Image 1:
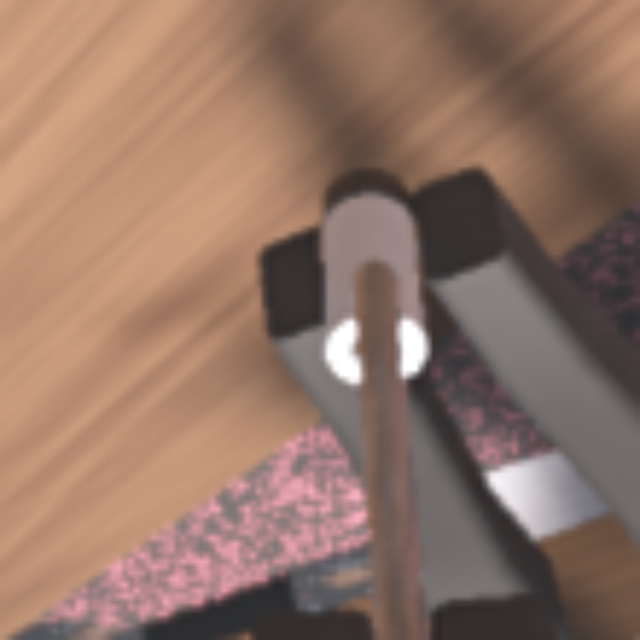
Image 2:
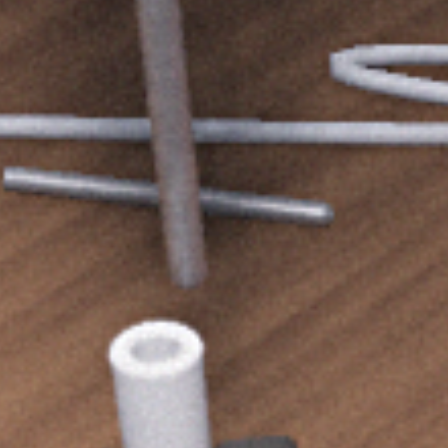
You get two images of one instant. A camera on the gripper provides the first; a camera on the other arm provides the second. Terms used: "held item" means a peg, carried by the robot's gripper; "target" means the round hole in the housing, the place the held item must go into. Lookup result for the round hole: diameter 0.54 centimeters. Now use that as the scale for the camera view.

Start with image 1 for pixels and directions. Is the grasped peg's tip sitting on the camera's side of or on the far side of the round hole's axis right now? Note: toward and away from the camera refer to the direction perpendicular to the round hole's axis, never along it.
camera's side
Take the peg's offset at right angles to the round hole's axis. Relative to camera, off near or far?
Near
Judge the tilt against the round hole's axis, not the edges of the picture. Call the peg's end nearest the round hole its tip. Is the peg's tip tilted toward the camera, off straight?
Yes.
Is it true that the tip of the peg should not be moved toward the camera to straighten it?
Yes
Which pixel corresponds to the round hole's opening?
[376, 352]
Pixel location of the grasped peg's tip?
[373, 265]
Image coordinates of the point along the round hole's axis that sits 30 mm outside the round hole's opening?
[395, 596]
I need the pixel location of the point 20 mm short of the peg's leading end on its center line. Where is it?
[386, 434]
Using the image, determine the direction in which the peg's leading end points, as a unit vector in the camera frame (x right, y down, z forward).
[-0.15, -0.71, 0.69]
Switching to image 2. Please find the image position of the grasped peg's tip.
[190, 286]
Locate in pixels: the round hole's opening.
[155, 345]
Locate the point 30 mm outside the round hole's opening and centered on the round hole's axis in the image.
[127, 72]
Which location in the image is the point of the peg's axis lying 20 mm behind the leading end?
[171, 127]
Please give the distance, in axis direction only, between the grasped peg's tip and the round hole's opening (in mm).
0.2
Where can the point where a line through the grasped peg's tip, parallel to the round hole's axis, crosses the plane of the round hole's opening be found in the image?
[190, 288]
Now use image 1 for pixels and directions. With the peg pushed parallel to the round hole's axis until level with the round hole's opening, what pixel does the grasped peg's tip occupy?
[373, 264]
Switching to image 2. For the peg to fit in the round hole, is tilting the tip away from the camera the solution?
No
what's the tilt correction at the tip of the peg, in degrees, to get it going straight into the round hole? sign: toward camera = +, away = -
+4.3°
